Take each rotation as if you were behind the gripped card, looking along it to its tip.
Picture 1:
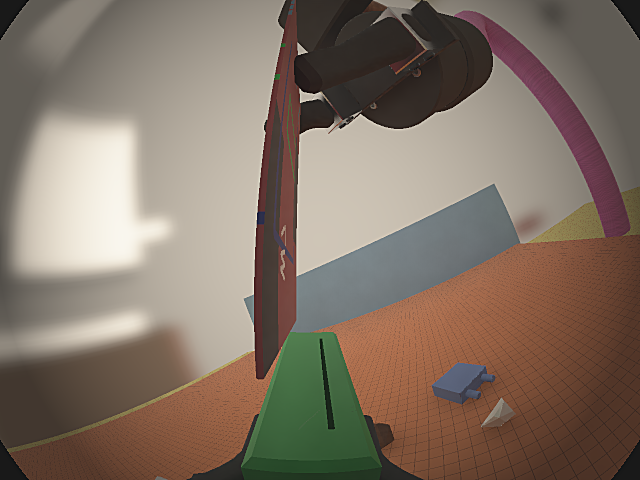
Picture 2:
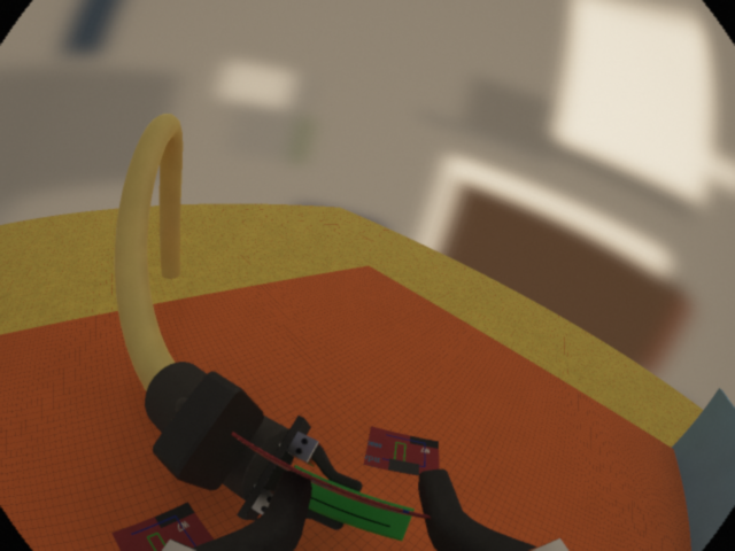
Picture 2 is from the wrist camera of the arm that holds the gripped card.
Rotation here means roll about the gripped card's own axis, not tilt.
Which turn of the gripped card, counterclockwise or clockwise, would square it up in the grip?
counterclockwise
